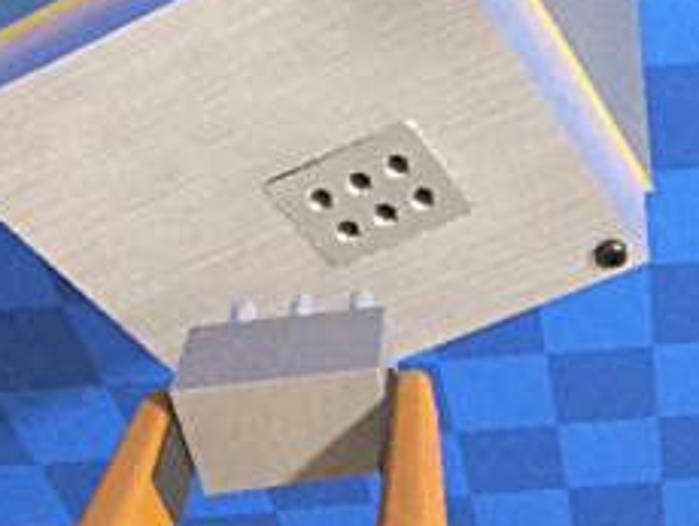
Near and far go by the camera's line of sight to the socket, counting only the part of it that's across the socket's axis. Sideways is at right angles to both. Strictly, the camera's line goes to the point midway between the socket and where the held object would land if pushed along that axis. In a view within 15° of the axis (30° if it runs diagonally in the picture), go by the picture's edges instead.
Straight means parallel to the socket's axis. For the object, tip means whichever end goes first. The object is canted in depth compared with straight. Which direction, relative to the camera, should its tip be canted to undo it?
Toward the camera

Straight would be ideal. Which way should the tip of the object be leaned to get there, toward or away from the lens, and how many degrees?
Toward the lens, 10.3°

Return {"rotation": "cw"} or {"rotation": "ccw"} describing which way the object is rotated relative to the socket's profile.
{"rotation": "cw"}

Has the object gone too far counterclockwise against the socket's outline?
No

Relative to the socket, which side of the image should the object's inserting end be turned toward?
Right

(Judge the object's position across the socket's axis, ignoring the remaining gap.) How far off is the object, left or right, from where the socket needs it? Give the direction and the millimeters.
5.1 mm left

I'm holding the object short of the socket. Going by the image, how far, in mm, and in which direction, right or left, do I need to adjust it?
5.1 mm, right

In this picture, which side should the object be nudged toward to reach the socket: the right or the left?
It should be nudged toward the right.

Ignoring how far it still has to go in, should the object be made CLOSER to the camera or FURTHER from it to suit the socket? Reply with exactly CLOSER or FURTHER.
FURTHER
